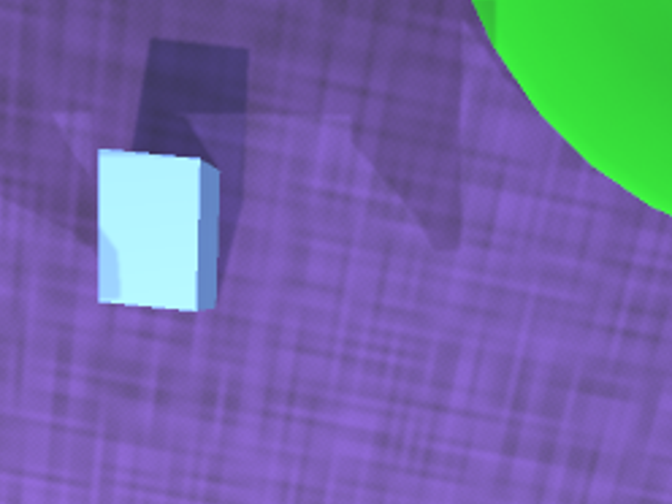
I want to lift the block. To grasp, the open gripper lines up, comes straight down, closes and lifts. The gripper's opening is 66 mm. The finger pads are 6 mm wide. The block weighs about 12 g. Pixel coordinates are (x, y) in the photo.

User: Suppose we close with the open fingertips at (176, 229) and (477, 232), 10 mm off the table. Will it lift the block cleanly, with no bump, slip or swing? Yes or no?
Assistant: No
